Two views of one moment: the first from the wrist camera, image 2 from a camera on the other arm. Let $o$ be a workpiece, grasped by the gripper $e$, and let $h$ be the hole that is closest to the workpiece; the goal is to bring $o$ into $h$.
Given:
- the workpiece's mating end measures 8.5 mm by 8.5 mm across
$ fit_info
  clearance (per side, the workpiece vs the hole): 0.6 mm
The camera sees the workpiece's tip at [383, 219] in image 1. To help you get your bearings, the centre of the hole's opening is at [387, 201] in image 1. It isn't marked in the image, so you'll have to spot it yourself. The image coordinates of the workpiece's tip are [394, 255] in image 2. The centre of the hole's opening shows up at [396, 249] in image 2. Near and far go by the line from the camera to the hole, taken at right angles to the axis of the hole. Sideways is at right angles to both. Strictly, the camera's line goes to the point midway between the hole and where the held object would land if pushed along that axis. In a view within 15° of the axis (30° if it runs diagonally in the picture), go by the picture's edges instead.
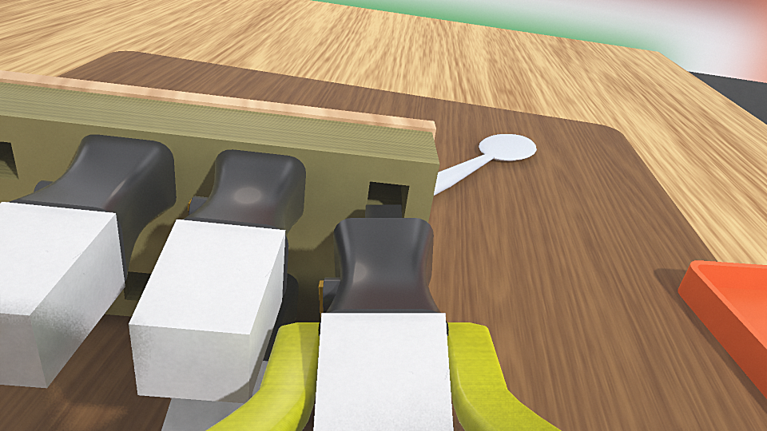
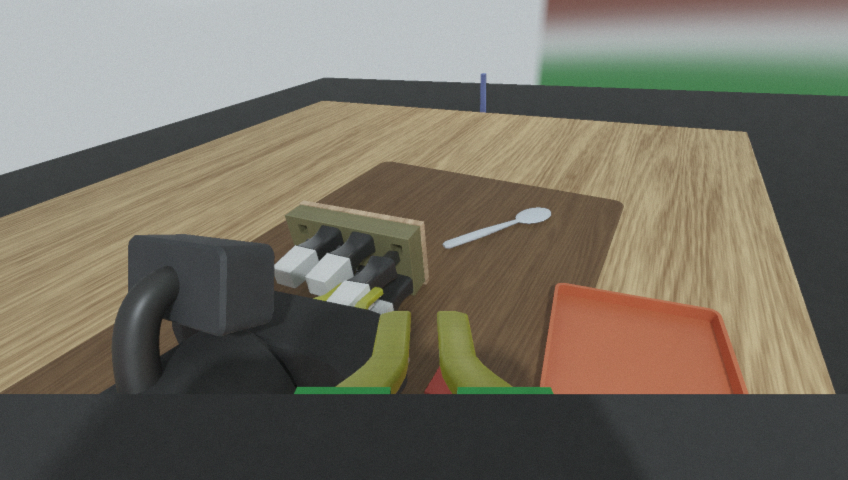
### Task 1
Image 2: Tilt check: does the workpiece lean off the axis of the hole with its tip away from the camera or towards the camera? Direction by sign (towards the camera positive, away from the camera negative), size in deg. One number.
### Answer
-1
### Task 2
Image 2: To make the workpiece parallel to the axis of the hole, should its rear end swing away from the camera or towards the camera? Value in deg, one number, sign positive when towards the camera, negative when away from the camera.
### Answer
-1
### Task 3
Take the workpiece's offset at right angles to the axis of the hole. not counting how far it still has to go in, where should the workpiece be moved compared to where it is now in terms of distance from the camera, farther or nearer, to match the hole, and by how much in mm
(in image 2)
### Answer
nearer, 3.0 mm
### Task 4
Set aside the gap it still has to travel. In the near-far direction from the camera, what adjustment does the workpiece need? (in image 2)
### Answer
Move it nearer the camera.
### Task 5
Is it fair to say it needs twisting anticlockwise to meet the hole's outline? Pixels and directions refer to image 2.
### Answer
No
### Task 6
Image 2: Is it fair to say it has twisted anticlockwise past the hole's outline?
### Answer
Yes
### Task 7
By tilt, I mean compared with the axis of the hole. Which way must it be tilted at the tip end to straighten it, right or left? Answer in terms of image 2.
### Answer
left
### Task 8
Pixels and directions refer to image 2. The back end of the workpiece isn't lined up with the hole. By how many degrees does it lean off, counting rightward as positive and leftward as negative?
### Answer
-2°
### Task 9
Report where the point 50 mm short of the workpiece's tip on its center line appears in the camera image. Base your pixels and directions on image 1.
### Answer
[383, 362]
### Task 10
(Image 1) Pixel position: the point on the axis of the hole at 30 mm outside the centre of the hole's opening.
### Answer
[389, 273]
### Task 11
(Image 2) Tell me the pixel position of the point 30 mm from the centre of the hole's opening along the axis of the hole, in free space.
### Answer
[376, 272]
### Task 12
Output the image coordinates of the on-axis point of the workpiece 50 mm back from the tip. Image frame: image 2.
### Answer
[357, 294]
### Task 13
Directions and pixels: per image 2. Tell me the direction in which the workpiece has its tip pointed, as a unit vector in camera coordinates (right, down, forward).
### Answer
[0.44, -0.49, 0.75]
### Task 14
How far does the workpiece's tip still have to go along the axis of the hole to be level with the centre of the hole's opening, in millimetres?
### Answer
3.1 mm
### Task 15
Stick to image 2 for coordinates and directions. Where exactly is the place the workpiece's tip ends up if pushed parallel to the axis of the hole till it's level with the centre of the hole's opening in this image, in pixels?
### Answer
[396, 253]
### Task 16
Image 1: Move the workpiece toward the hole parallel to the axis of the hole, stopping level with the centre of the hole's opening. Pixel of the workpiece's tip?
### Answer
[383, 213]
